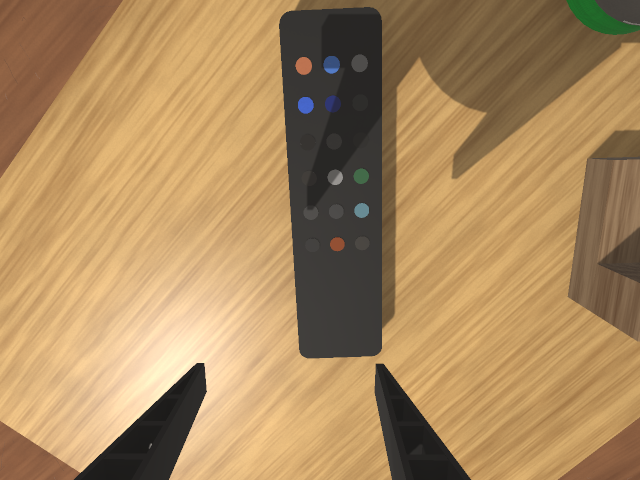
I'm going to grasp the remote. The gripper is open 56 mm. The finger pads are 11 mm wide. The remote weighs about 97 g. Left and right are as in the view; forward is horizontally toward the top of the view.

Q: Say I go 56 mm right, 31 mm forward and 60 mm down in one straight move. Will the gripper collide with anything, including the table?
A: No
